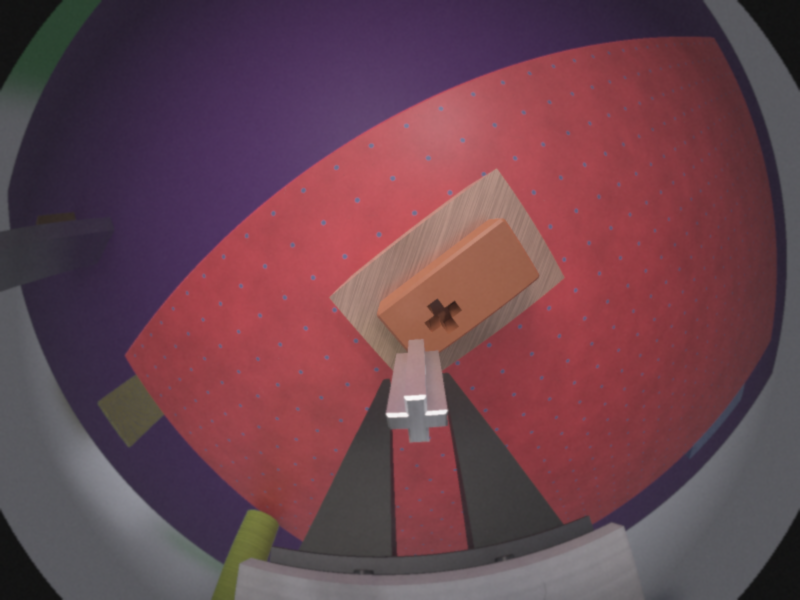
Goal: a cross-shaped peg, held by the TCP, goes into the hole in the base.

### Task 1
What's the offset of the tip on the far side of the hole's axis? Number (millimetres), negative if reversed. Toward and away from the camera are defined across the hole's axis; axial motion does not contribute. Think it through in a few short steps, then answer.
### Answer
Tip at (417, 357), hole at (443, 316)
Gap along the axis ≈ 20.6 mm
Pushed straight in, it lands at (416, 342)
Its miss has a component of 18.0 px away from the camera
Scale that way ≈ 1.62 px/mm
Offset = 18.0 / 1.62 = 11.1 mm
So: 11.1
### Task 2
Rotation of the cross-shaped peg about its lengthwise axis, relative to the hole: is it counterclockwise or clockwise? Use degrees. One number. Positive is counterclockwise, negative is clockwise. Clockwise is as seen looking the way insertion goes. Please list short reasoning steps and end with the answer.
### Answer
Across its tip, its midline runs from (399, 359) to (436, 356)
Matched to the hole, that would run from (402, 367) to (433, 347)
So it's rolled about 32° clockwise
So: -32
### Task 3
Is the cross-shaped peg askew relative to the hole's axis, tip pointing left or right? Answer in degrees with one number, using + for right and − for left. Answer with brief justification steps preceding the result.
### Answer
Tip at (417, 357)
50 mm back along its center line: (417, 418)
If it were straight, that would be at (424, 419)
The difference has a component of 6.5 px left
At about 2.82 px/mm, that's 6.5 / 2.82 = 2.3 mm
Its tail end leans asin(2.3 / 50) = 3° that way, so its tip points right
So: 3
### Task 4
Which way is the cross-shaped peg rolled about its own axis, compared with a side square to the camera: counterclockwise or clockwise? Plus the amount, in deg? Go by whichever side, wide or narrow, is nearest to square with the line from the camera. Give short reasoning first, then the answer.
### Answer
Across its tip, its midline runs from (399, 359) to (436, 356)
Square to the camera, that would run from (398, 357) to (436, 357)
So it's rolled about 5° counterclockwise
So: 5 degrees counterclockwise
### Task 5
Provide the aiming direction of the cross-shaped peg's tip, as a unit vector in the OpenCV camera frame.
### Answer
[0.06, -0.24, 0.97]
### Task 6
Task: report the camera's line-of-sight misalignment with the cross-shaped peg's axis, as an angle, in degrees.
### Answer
26
